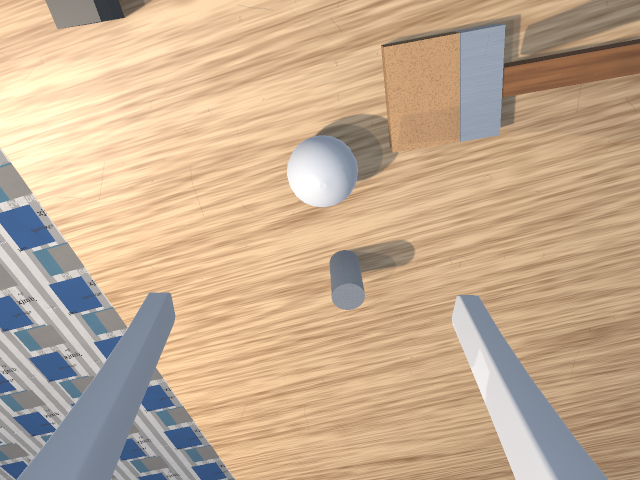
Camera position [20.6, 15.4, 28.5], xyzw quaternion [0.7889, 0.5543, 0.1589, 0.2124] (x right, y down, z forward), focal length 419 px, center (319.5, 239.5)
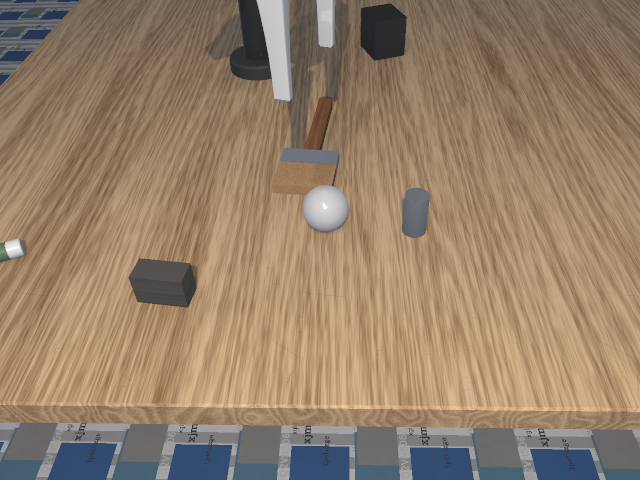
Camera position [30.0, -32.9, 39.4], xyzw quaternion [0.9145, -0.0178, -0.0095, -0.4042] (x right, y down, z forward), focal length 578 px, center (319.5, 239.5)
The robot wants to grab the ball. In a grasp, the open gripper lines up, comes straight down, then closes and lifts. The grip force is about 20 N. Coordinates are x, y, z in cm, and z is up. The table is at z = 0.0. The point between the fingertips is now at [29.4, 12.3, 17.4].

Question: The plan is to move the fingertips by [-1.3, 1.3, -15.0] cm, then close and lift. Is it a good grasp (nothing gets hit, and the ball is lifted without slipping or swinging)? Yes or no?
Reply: No

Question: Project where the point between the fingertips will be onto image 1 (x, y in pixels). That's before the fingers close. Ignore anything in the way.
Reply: [325, 132]

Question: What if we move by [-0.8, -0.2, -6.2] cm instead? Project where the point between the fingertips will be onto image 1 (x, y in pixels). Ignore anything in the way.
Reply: [303, 208]

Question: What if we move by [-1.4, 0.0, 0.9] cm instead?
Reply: [299, 290]
